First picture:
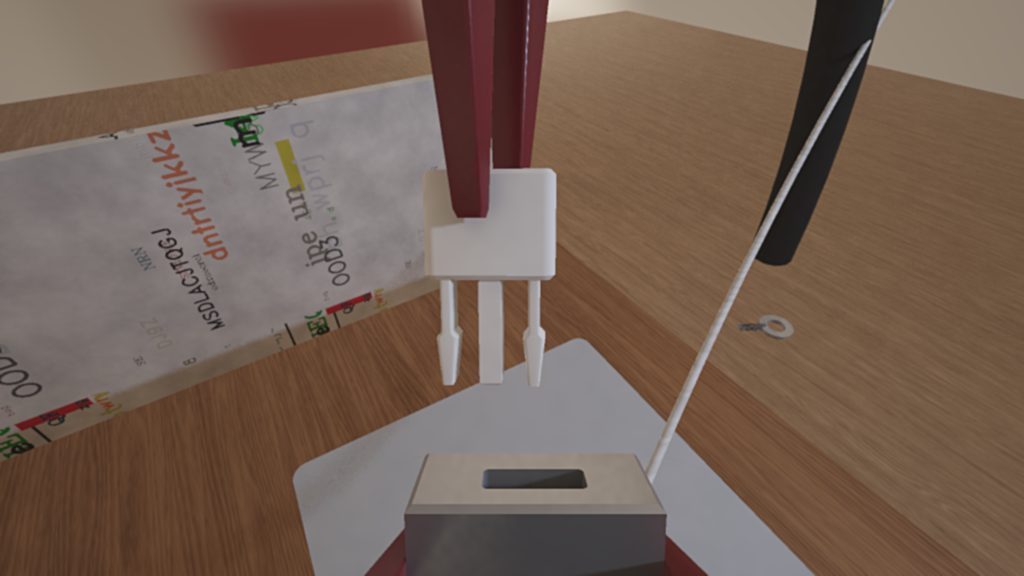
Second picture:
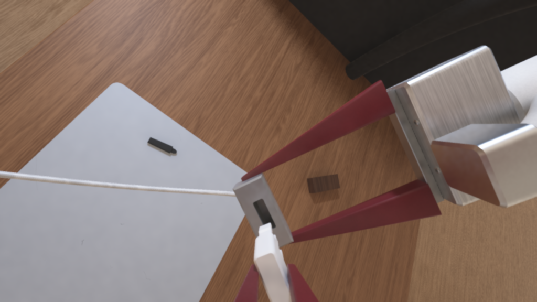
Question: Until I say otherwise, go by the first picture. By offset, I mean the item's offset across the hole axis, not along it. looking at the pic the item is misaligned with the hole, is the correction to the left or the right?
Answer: to the right

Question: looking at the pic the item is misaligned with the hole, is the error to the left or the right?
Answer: to the left

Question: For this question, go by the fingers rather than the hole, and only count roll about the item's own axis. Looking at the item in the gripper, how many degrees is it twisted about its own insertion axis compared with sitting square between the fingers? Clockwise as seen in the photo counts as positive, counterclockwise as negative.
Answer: -22°

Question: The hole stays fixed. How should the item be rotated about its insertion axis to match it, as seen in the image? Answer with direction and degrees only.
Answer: counterclockwise 4 degrees

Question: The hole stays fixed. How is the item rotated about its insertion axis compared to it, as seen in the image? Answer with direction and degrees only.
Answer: clockwise 4 degrees
